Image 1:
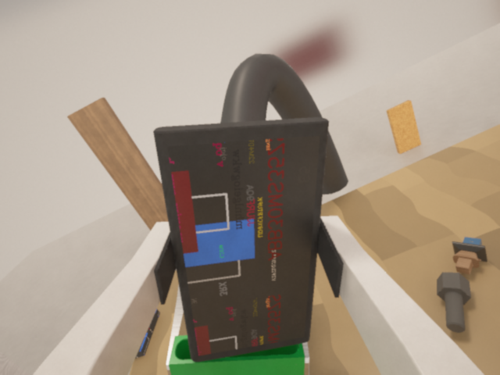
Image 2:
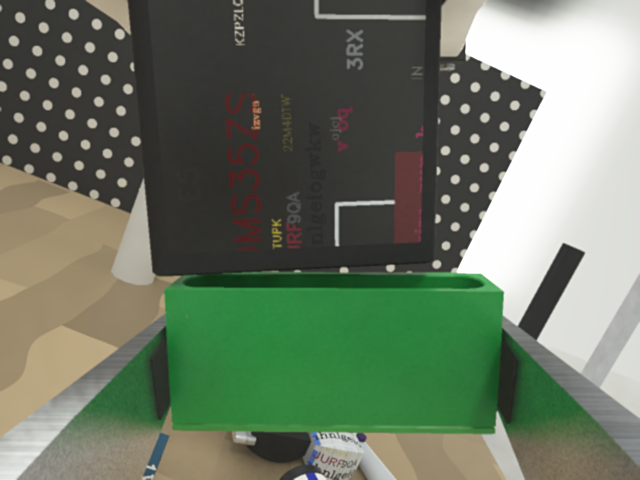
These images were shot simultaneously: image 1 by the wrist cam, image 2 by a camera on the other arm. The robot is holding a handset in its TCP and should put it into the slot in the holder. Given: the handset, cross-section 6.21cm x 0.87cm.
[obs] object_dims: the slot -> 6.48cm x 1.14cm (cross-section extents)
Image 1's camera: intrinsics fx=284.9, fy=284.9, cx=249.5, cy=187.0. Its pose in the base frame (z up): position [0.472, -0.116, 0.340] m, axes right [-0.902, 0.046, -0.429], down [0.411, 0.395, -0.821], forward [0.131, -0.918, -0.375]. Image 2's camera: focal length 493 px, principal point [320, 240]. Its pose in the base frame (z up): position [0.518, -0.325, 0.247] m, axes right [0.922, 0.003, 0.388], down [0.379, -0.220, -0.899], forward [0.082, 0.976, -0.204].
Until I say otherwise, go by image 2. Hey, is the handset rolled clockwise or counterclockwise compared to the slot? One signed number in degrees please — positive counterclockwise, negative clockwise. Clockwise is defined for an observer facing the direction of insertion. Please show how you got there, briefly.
Across its tip, its midline runs from [157, 272] to [429, 258]
Matched to the slot, that would run from [162, 267] to [434, 263]
So it's rolled about 8° counterclockwise
Final answer: 8

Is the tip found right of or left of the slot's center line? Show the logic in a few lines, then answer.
Tip at [297, 265], slot at [332, 280]
Gap along the axis ≈ 3.0 mm
Pushed straight in, it lands at [297, 278]
Its miss has a component of 35.0 px left
Scale that way ≈ 4.52 px/mm
Offset = 35.0 / 4.52 = 7.7 mm
Final answer: Left

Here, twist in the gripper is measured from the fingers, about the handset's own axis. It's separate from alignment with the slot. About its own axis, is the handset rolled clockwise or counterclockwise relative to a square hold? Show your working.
Across its tip, its midline runs from [157, 272] to [429, 258]
Square in the fingers, that would run from [162, 267] to [434, 263]
So it's rolled about 8° counterclockwise
Final answer: Counterclockwise

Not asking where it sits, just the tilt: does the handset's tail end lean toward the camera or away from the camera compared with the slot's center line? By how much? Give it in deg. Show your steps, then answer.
If it were straight, the handset would be seen about 77° from end-on
It's seen about 75° from end-on
Its tail end leans 77 - 75 = 2° toward the camera, so its tip points away from the camera
Final answer: Toward, 2°

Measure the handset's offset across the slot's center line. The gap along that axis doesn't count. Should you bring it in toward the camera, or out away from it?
In toward the camera

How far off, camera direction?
2.3 mm too far from the camera.
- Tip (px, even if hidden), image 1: [251, 345]
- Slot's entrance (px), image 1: [237, 346]
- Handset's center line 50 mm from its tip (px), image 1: [249, 268]
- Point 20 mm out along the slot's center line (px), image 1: [234, 319]
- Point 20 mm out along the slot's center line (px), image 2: [332, 189]
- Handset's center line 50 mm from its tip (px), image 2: [290, 25]
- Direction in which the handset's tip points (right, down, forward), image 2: [0.02, 0.98, 0.20]
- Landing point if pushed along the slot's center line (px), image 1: [251, 348]

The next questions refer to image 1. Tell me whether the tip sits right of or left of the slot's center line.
Right
